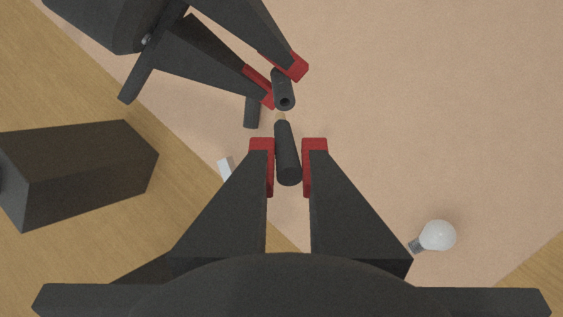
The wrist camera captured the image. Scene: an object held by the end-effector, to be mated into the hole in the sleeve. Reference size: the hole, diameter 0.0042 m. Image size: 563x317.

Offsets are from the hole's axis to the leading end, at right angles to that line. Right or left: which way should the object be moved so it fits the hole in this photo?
right

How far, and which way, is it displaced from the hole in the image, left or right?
2.6 mm left
